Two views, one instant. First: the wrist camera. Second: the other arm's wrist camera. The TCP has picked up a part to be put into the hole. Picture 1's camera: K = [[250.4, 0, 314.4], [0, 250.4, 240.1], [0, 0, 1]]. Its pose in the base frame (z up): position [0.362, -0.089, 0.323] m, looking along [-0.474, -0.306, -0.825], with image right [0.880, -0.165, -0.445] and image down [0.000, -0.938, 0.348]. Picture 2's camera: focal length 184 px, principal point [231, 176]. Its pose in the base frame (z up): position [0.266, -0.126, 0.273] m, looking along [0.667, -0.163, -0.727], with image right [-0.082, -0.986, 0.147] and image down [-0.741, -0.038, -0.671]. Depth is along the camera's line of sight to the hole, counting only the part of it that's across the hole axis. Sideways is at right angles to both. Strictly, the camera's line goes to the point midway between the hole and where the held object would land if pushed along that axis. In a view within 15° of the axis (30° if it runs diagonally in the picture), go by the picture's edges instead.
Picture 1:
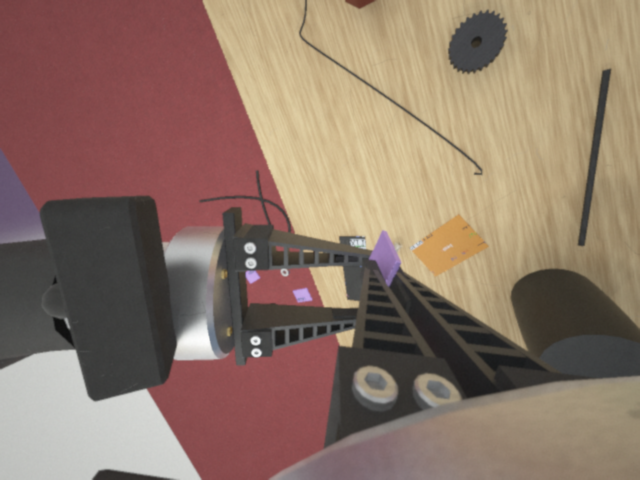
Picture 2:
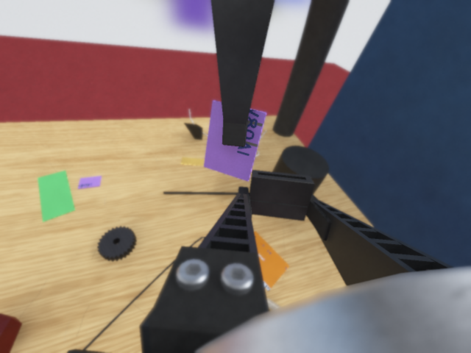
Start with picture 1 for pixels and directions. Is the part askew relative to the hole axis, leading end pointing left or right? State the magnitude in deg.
right, 3.6 degrees
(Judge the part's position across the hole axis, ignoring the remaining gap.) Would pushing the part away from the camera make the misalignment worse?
No
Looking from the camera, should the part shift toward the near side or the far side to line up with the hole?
Far side
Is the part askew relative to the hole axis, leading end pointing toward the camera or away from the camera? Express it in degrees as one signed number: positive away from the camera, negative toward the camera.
-6.1
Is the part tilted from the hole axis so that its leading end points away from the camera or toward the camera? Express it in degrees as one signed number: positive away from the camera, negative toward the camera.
-6.1
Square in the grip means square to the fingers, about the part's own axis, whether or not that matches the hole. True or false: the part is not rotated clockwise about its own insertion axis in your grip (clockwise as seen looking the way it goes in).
False
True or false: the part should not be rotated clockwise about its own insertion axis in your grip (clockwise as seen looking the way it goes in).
True
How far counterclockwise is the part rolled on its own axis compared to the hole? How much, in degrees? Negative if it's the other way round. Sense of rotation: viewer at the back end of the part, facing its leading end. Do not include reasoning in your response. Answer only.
-12.5
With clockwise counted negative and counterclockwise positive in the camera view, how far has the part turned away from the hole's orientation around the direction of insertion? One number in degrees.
-12.5°
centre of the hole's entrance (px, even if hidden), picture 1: [381, 302]
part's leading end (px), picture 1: [374, 251]
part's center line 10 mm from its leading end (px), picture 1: [377, 260]
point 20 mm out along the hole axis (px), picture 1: [389, 324]
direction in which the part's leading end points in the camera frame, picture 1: [0.08, -0.40, 0.91]
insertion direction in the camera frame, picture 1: [0.07, -0.29, 0.96]
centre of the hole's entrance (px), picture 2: [281, 175]
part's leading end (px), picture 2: [225, 173]
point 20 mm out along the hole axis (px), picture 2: [289, 138]
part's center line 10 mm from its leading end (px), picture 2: [229, 154]
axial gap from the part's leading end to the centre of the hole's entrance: 2 mm
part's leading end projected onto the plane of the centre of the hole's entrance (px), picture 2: [225, 176]
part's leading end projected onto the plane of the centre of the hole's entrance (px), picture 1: [374, 250]
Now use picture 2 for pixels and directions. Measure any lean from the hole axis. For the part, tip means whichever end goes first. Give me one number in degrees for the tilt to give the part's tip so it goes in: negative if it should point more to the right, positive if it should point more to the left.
-7.1°
